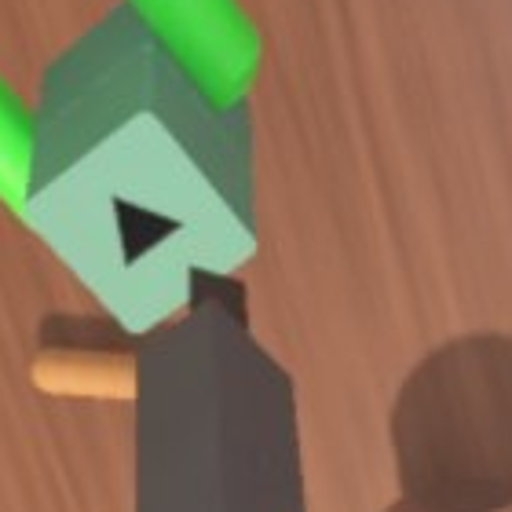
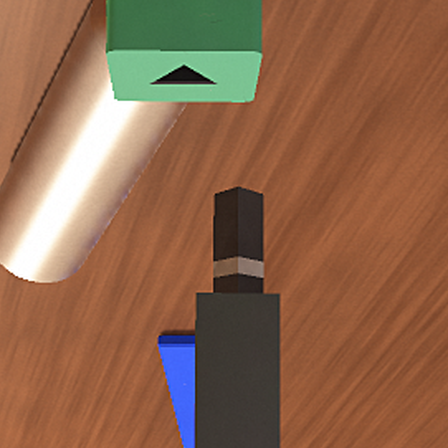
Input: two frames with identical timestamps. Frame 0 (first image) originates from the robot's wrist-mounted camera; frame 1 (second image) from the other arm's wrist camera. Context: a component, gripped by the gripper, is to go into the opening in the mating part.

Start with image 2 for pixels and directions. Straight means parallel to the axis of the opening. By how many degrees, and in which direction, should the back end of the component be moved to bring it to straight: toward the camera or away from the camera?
3°, toward the camera
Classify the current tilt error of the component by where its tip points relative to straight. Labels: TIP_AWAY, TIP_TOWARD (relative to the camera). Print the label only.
TIP_TOWARD
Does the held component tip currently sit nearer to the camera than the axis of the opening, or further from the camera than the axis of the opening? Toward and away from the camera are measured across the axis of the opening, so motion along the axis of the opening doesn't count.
Further
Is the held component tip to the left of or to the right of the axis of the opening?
Right
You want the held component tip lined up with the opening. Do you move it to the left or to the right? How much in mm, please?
Left, 5.8 mm
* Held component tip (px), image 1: (210, 286)
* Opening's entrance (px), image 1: (140, 229)
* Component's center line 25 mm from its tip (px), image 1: (220, 477)
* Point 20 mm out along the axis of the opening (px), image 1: (134, 354)
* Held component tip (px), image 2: (238, 191)
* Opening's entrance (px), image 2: (184, 78)
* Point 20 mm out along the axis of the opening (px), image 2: (182, 266)
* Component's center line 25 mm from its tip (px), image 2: (237, 432)
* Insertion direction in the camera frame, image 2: [0.00, -0.98, 0.20]
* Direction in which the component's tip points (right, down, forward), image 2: [0.01, -0.99, 0.15]
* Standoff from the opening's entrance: 11.4 mm
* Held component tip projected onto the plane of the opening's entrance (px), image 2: (238, 87)
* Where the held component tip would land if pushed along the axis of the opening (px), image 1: (210, 218)
